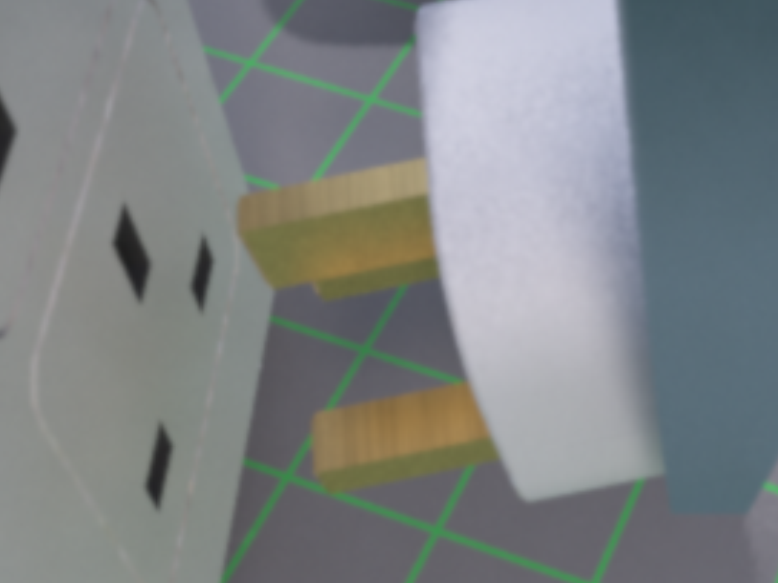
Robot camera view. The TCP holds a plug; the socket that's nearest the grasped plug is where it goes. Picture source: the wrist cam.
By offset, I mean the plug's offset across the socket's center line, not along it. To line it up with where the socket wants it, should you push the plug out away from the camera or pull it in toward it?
Push out

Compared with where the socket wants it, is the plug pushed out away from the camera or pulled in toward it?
Pulled in

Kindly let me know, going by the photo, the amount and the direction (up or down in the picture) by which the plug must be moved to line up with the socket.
Down, 0.9 mm

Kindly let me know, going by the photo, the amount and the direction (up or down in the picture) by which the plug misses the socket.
Up, 0.9 mm

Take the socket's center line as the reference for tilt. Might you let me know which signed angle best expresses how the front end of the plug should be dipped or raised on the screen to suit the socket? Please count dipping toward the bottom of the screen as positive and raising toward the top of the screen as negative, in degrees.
-12°
